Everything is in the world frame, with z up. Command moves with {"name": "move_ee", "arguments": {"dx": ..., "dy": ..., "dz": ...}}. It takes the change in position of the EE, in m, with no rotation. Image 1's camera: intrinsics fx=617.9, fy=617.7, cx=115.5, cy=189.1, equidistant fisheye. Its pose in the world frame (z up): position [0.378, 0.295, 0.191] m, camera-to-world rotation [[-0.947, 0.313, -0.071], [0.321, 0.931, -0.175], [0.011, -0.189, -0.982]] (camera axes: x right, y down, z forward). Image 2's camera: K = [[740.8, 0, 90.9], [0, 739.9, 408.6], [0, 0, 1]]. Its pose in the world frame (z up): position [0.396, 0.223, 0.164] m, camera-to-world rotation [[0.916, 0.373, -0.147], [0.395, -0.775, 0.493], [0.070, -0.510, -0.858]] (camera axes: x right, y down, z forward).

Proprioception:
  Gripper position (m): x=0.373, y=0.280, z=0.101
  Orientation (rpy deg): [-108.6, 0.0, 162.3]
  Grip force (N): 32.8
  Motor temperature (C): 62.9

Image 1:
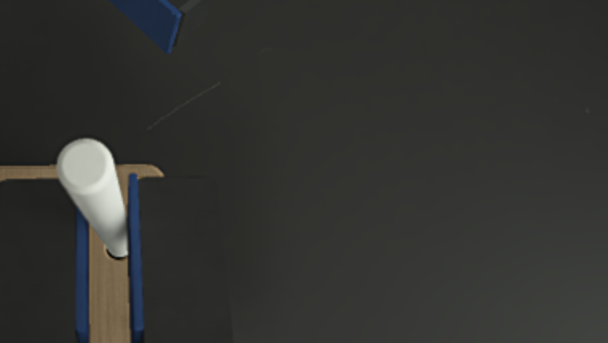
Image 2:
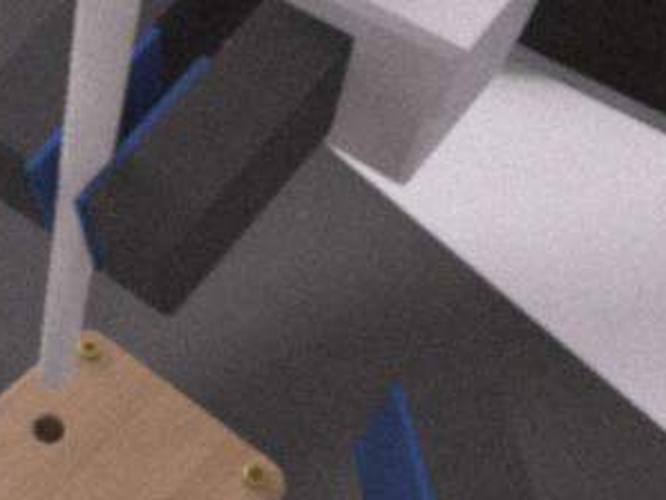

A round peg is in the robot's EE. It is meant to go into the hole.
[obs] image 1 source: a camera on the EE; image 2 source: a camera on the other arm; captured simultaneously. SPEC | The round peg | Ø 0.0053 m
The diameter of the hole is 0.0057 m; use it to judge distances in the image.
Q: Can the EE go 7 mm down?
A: {"name": "move_ee", "arguments": {"dx": 0.000, "dy": 0.000, "dz": -0.007}}
